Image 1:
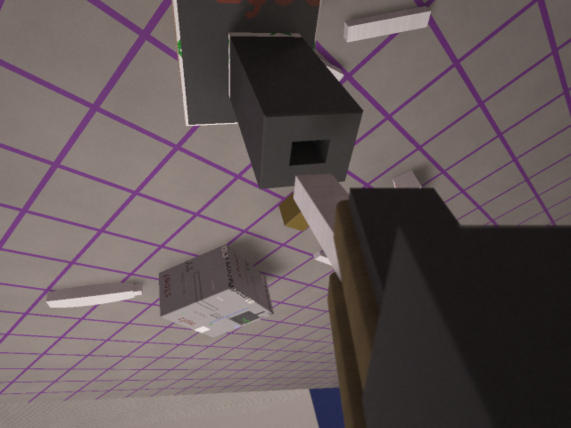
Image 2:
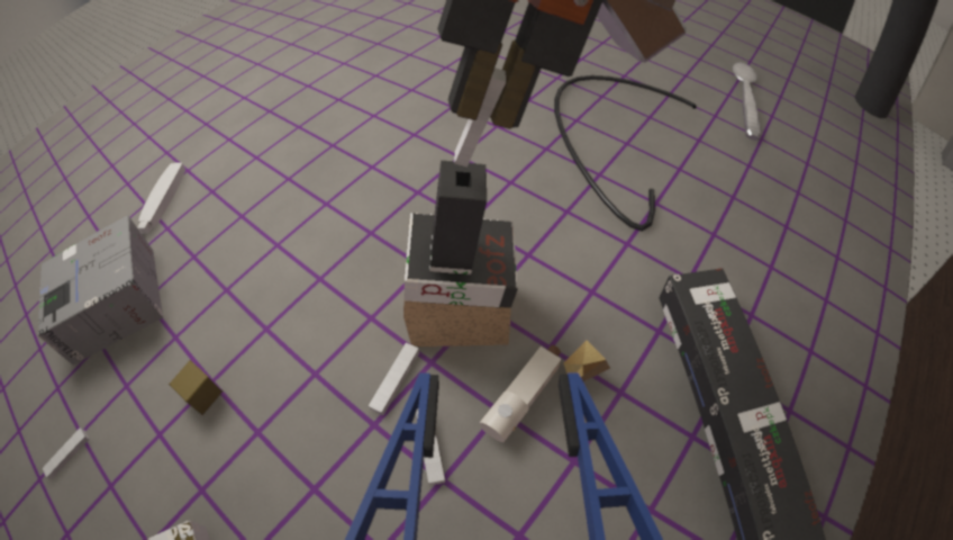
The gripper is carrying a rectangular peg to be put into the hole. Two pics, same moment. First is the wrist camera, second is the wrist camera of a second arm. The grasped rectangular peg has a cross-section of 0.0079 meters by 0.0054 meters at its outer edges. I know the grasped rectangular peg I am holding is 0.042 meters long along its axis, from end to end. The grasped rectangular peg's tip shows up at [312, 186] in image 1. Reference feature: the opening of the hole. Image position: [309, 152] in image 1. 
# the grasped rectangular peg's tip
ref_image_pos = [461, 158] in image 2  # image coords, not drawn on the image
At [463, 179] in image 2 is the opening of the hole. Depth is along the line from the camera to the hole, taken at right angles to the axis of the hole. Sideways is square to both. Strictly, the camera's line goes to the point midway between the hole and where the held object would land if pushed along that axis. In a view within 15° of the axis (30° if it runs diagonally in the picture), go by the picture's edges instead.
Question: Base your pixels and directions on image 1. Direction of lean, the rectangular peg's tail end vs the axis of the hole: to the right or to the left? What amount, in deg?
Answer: Right, 5 deg

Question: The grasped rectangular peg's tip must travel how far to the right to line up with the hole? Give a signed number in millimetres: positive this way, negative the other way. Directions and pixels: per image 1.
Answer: 2.7

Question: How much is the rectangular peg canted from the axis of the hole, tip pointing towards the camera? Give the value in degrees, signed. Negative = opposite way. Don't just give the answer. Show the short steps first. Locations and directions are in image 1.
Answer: Tip at [312, 186]
10 mm back along its center line: [329, 210]
If it were straight, that would be at [328, 218]
The difference has a component of 5.8 px nearer to the camera
At about 3.42 px/mm, that's 5.8 / 3.42 = 1.7 mm
Its tail end leans asin(1.7 / 10) = 10° that way, so its tip points further from the camera
Final answer: -10

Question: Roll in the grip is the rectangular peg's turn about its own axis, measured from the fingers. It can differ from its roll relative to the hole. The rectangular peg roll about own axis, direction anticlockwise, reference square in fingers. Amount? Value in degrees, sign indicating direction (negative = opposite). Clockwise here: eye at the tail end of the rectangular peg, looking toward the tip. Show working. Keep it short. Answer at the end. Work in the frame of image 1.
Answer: Across its tip, its midline runs from [294, 187] to [329, 185]
Square in the fingers, that would run from [294, 188] to [329, 183]
So it's rolled about 5° clockwise
Final answer: -5

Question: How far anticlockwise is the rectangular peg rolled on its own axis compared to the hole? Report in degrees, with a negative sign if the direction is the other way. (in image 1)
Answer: -2

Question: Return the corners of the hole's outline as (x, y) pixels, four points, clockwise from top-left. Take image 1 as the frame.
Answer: [292, 141], [330, 139], [325, 163], [288, 165]

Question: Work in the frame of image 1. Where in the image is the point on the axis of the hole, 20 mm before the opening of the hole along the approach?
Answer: [341, 212]

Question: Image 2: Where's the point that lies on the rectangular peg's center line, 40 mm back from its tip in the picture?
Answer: [496, 79]

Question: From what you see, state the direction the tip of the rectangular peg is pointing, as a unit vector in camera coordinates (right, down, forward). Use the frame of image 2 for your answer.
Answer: [-0.33, 0.57, 0.76]

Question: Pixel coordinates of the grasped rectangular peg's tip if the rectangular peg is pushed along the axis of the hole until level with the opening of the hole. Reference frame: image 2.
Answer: [458, 175]

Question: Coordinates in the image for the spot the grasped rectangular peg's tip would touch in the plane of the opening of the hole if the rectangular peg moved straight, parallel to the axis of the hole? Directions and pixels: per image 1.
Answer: [300, 160]

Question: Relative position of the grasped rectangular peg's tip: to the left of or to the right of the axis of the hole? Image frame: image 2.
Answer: Left
